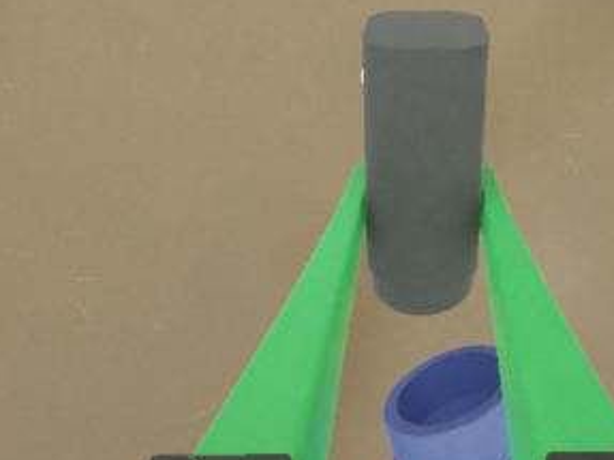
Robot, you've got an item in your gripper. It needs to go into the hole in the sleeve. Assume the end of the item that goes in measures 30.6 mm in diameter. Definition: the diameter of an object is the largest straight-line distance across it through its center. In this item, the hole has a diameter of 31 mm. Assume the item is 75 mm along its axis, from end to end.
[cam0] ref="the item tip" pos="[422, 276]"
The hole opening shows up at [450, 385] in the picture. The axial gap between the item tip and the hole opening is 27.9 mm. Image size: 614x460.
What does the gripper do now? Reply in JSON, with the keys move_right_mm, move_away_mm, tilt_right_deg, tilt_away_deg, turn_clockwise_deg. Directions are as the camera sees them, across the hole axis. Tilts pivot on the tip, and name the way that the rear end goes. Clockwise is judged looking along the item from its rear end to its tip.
{"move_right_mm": -1.4, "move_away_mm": -6.3, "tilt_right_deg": -15, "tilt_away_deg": 24, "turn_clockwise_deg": 0}
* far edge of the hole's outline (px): [442, 359]
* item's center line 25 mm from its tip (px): [423, 201]
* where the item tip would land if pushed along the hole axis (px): [451, 372]
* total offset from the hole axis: 6.5 mm
